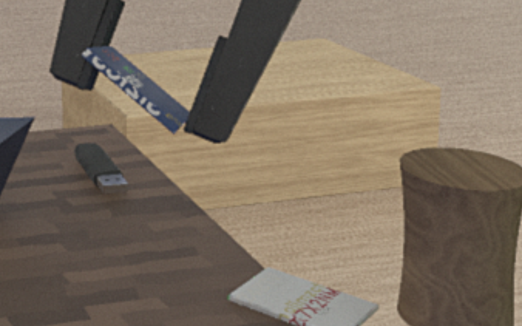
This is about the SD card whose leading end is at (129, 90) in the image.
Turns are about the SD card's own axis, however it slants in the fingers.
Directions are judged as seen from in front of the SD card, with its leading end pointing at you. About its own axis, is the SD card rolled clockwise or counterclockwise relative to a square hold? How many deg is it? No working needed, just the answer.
clockwise, 19°

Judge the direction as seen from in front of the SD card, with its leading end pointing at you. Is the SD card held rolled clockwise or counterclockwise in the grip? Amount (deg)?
clockwise, 19°

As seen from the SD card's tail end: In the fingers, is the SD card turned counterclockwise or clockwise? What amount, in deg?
counterclockwise, 19°

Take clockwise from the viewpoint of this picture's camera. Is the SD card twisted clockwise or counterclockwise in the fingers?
clockwise
